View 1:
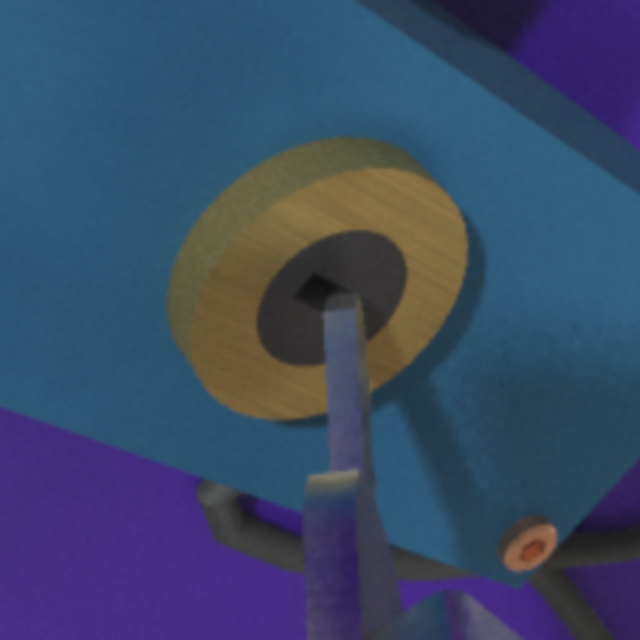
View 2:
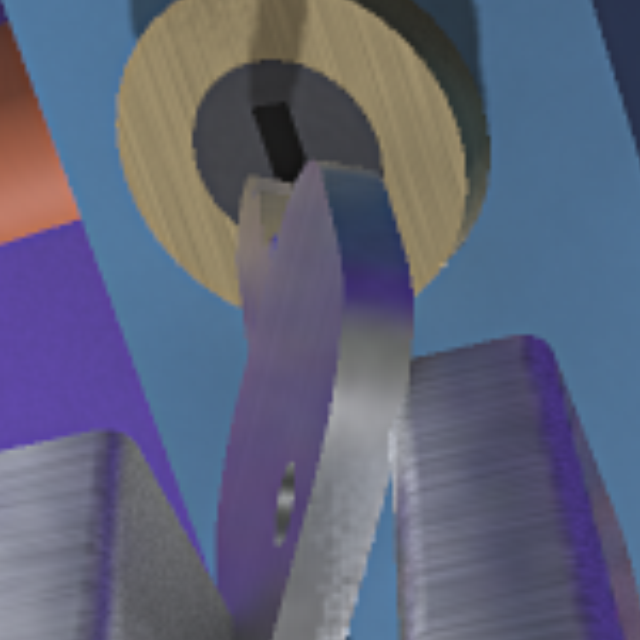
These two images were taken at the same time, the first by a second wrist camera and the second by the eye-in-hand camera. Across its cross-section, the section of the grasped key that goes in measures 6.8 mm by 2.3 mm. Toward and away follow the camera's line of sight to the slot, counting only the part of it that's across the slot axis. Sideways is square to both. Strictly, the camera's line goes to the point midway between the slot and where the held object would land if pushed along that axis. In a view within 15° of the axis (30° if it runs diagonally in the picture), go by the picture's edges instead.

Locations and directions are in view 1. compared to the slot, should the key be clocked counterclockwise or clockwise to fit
counterclockwise

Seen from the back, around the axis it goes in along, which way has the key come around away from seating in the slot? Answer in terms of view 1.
Clockwise

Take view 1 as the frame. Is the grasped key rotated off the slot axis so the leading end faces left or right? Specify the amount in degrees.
28° right

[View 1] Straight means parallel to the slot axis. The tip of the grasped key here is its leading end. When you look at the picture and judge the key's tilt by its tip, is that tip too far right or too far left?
The tip is too far right.

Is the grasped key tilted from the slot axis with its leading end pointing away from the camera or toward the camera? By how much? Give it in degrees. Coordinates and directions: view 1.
2° toward

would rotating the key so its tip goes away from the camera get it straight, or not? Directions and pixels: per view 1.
yes

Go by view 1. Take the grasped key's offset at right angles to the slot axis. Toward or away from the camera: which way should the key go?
Away from the camera

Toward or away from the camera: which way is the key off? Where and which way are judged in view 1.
Toward the camera
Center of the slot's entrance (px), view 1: (332, 299)
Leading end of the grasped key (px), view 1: (345, 302)
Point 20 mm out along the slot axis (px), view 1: (463, 469)
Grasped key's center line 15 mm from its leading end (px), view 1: (354, 477)
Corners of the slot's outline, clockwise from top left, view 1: (313, 272), (372, 301), (351, 326), (292, 297)
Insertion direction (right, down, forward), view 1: [-0.46, -0.63, 0.63]
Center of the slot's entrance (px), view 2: (286, 156)
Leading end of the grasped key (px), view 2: (262, 193)
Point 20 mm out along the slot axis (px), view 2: (141, 295)
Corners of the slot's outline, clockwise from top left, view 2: (251, 107), (286, 101), (321, 204), (286, 210)
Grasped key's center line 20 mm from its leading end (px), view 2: (288, 340)
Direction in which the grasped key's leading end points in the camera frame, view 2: [-0.09, -0.34, 0.94]
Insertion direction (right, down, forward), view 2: [0.39, -0.35, 0.85]
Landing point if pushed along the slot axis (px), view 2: (278, 177)
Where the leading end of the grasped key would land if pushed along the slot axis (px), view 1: (330, 283)

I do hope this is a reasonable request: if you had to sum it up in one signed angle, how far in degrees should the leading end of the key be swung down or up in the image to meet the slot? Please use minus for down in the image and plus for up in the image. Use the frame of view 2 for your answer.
-19°

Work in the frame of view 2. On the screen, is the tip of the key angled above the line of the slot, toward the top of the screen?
Yes

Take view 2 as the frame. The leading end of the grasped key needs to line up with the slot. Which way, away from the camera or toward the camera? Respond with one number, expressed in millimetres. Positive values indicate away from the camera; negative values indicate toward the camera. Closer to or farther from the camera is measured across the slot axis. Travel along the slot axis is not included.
-1.6

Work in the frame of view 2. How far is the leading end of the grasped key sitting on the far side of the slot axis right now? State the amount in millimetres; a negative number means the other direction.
1.6
